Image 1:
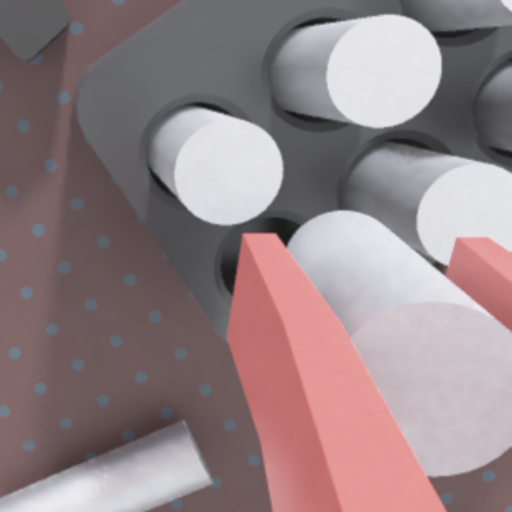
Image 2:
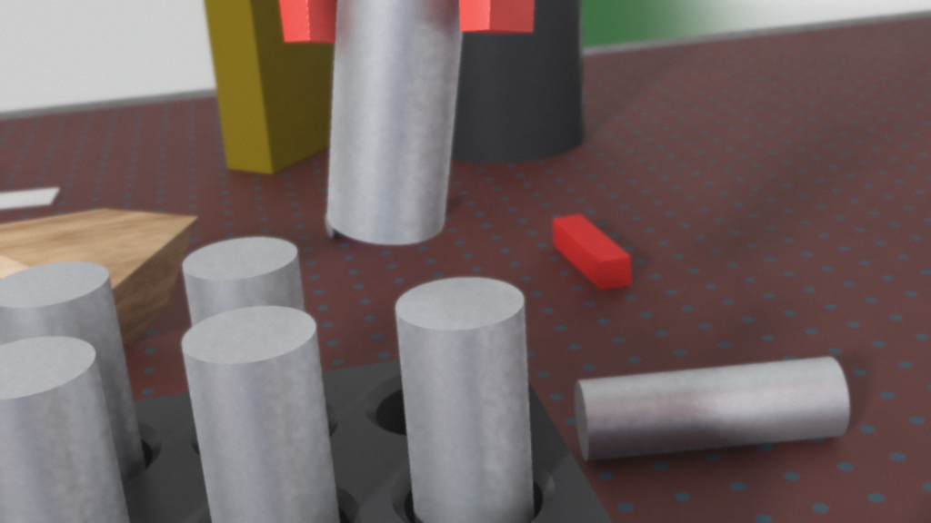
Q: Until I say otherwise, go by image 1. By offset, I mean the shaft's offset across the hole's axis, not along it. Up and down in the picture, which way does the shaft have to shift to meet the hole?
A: Down
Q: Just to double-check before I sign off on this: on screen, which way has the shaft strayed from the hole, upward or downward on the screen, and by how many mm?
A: Upward, 10.4 mm
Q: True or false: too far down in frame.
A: False
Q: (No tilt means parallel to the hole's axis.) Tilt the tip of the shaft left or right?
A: Left
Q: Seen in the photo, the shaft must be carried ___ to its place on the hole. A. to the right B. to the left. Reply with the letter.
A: B
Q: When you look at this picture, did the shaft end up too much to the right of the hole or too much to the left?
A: right
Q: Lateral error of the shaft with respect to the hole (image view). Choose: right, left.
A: Right
